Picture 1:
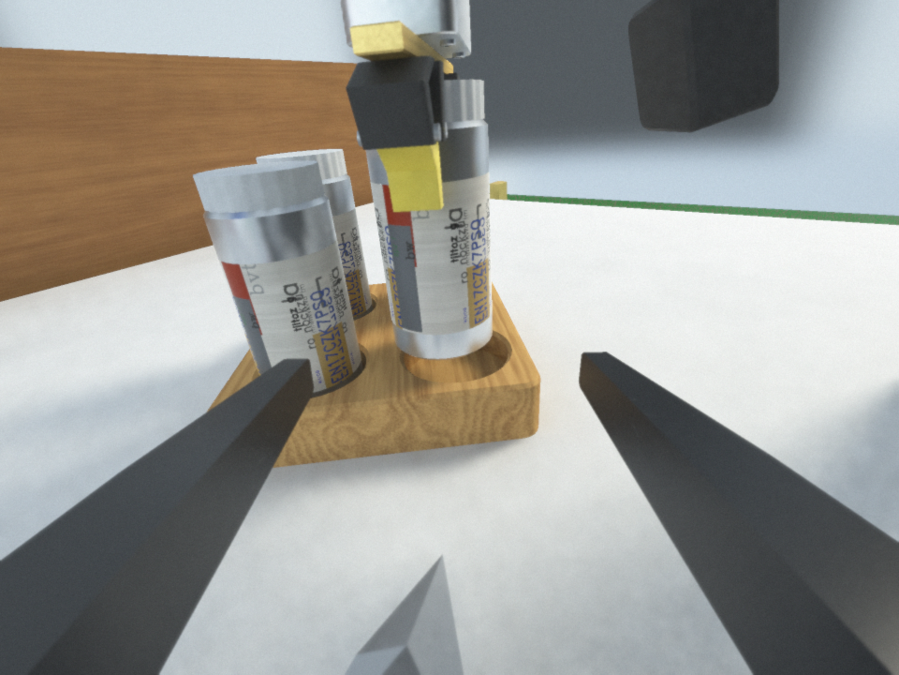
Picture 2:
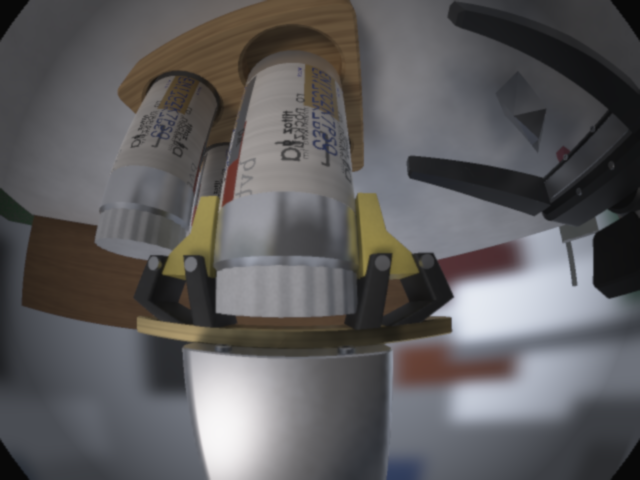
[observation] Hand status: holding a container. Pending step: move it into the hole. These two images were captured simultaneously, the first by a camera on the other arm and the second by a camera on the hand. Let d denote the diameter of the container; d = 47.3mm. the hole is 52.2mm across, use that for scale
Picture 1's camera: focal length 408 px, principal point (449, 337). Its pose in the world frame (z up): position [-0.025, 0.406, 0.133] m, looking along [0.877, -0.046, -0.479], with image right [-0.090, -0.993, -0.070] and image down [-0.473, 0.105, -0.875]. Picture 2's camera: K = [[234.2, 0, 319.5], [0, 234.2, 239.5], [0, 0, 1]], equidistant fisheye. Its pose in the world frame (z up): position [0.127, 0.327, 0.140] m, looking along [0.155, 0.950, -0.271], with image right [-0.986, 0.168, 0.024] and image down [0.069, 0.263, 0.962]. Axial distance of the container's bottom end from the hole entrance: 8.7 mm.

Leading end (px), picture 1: (443, 336)
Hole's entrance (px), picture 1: (455, 350)
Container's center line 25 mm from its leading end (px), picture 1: (439, 288)
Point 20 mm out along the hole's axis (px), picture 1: (452, 314)
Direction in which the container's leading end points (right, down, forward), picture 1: [0.07, 0.88, 0.48]
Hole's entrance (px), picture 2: (291, 70)
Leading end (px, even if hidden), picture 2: (293, 87)
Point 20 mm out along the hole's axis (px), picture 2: (289, 93)
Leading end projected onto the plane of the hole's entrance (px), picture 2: (294, 78)
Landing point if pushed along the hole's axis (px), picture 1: (445, 351)

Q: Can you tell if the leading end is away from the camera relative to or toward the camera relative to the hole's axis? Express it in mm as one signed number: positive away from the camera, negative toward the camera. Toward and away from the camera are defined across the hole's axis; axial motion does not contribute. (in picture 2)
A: 4.9

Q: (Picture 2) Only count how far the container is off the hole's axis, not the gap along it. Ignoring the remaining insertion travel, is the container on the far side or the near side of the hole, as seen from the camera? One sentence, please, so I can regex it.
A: It is on the far side.
